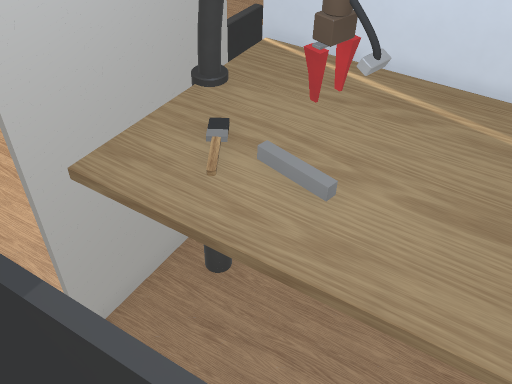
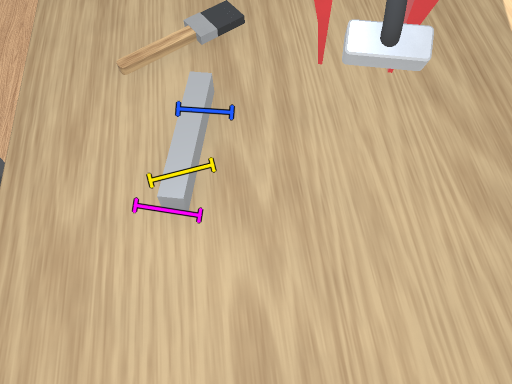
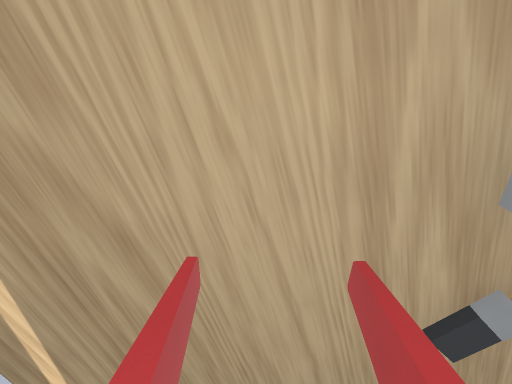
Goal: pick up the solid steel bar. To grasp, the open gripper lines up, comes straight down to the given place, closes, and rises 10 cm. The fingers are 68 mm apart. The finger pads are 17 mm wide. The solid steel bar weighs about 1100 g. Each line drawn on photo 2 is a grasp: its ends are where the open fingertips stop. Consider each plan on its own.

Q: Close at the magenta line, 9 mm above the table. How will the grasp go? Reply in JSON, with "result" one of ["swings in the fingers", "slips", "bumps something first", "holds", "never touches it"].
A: {"result": "swings in the fingers"}

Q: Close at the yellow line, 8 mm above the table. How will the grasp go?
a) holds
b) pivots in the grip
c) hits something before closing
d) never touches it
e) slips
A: b
